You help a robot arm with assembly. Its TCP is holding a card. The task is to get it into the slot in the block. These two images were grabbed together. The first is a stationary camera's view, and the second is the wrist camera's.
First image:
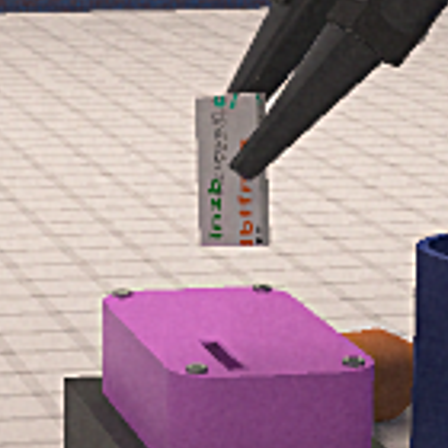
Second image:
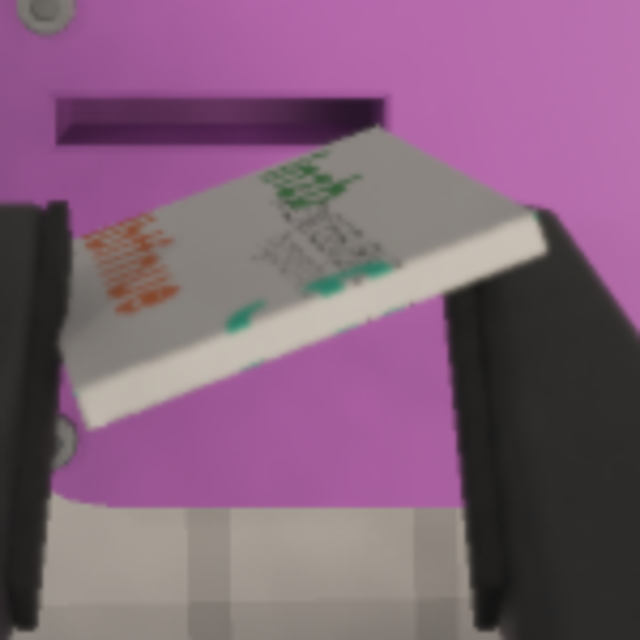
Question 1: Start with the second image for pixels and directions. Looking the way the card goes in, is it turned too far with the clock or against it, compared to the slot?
Against it
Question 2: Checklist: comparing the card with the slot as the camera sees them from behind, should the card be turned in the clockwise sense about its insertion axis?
Yes
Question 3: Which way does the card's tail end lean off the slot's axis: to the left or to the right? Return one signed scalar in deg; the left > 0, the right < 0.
-10
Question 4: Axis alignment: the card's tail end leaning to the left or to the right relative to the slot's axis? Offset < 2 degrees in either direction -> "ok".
right
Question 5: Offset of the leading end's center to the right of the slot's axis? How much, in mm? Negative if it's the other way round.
0.0
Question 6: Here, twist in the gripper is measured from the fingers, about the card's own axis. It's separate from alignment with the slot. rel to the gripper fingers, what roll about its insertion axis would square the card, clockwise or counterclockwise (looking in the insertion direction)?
clockwise
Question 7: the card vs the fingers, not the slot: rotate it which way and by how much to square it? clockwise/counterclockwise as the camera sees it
clockwise, 19°
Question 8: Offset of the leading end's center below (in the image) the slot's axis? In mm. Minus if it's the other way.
2.0
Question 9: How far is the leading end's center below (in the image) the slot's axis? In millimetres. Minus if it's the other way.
2.0
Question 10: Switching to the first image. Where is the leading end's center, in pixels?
[234, 246]
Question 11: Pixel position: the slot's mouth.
[223, 355]
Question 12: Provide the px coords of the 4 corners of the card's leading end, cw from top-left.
[199, 246], [208, 245], [270, 246], [261, 246]
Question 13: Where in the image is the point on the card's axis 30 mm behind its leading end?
[229, 104]
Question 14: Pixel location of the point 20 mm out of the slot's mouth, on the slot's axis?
[224, 263]
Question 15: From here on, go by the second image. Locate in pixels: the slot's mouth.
[219, 122]
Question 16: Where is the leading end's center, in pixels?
[212, 204]
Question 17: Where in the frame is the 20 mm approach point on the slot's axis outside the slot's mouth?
[213, 164]
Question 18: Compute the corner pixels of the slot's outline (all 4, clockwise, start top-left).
[54, 98], [384, 98], [384, 146], [54, 146]
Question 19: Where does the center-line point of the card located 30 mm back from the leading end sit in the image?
[307, 310]
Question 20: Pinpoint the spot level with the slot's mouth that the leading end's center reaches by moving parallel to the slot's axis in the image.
[219, 148]
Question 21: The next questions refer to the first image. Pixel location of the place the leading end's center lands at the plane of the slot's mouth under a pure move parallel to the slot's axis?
[232, 354]
